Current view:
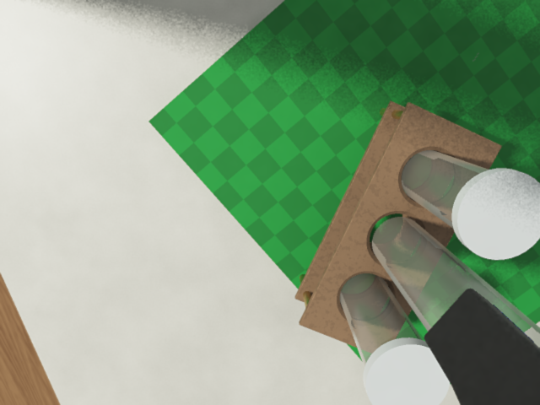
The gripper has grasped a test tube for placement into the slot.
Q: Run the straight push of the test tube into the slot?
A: Yes. It's lined up and straight, so push it straight in.
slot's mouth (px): (396, 240)
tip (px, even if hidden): (397, 241)
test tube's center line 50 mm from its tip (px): (431, 279)
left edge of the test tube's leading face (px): (374, 241)
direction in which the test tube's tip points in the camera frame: [-0.02, -0.24, 0.97]
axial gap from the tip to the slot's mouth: 2 mm
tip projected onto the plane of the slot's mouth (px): (396, 240)
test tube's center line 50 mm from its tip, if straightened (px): (431, 279)
